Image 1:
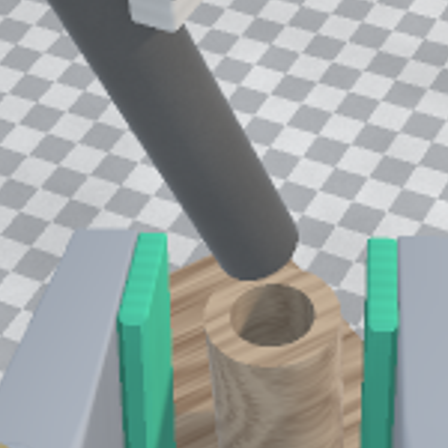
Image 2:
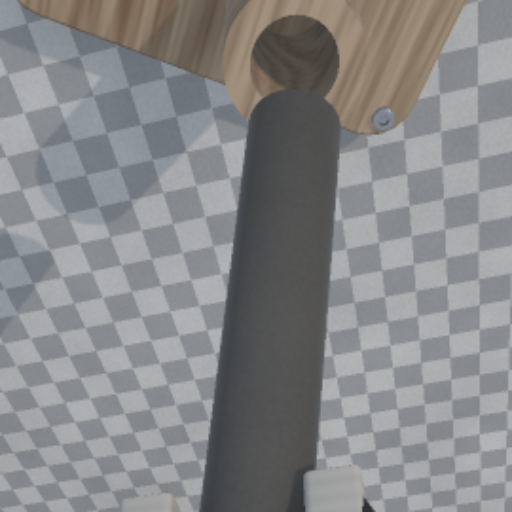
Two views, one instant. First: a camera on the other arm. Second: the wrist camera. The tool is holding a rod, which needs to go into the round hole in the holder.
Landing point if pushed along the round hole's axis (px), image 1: [262, 319]
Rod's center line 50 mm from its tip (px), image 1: [142, 53]
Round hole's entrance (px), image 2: [294, 65]

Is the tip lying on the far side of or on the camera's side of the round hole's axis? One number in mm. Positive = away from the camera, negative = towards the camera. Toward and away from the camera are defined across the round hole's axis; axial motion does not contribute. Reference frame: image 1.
-1

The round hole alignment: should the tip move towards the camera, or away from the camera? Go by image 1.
Away
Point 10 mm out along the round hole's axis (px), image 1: [269, 275]
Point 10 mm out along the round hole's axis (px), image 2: [296, 91]
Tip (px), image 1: [257, 243]

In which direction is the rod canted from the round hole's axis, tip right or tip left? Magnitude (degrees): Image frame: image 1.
Right, 16°

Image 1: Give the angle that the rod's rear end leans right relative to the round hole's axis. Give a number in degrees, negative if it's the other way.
-16
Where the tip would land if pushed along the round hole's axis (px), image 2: [290, 77]
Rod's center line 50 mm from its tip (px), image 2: [265, 414]
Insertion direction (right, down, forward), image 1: [0.06, 0.64, 0.77]
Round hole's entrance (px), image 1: [272, 314]
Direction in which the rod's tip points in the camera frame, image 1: [0.33, 0.46, 0.82]

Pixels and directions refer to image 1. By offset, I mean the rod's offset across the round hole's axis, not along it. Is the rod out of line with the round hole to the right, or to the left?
left
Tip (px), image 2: [294, 129]

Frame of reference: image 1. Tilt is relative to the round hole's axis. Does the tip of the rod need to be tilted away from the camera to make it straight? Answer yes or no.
no

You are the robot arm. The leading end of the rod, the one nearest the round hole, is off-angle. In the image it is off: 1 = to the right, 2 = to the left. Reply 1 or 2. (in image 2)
1

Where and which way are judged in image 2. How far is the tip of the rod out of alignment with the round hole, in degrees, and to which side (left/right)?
8 degrees, right
